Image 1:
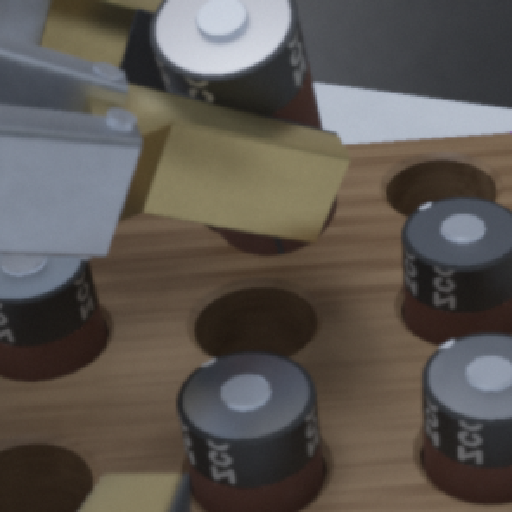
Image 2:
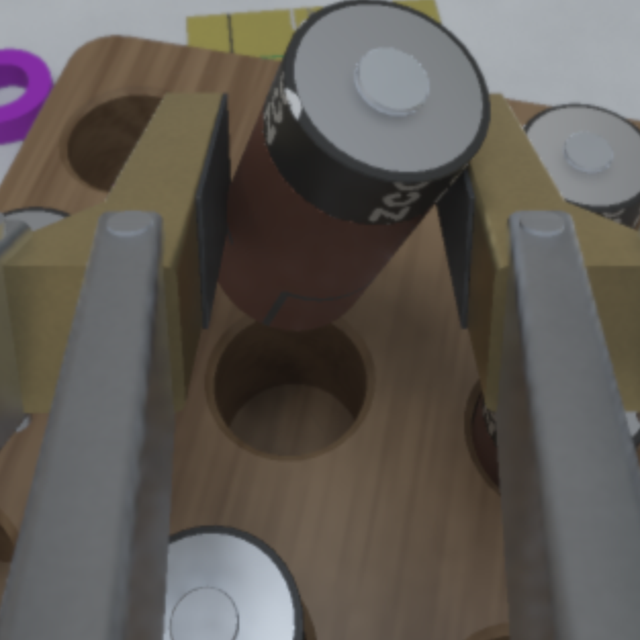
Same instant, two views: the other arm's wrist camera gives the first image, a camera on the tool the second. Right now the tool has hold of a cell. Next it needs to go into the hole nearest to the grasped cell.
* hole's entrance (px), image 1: [255, 320]
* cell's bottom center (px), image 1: [275, 205]
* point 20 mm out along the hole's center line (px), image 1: [244, 245]
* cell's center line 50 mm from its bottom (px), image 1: [222, 21]
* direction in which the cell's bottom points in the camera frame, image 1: [0.09, 0.44, 0.89]
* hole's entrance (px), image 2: [290, 377]
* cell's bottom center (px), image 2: [290, 252]
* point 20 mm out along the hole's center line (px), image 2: [288, 320]
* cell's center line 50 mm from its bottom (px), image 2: [390, 84]
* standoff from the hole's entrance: 28.5 mm
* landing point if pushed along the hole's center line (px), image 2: [292, 339]
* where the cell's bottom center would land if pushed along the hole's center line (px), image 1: [287, 313]

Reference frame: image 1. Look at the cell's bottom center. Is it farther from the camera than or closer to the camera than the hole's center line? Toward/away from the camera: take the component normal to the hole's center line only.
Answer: farther

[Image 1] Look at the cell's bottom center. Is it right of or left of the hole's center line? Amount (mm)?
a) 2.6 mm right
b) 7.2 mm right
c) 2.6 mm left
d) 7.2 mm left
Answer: b

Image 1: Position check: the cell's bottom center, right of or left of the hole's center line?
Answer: right

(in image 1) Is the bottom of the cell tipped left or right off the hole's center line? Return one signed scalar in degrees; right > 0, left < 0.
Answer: 6

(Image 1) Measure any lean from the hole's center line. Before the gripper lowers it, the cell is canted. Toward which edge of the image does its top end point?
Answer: Left

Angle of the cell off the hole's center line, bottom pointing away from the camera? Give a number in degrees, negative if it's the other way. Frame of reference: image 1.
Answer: 16

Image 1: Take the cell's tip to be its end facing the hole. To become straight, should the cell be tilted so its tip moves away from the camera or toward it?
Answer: It should be tilted so its tip moves toward the camera.

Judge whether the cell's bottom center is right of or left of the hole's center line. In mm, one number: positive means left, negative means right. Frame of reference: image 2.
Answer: -0.7

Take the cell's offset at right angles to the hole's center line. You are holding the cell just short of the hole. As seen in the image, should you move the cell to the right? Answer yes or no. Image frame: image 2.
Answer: No
